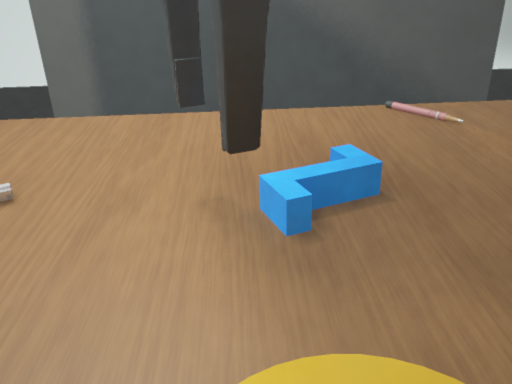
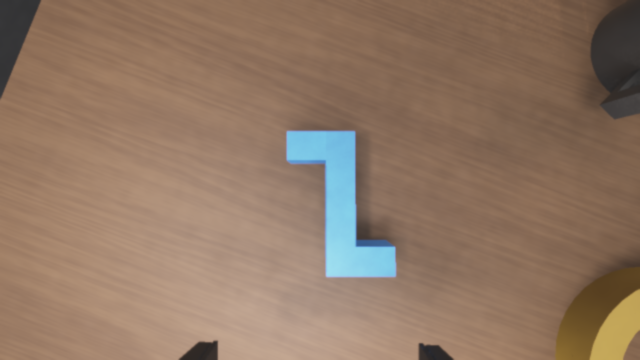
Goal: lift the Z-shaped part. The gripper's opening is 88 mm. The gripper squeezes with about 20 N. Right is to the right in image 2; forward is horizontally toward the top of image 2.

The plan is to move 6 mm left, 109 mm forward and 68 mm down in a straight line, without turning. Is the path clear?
No
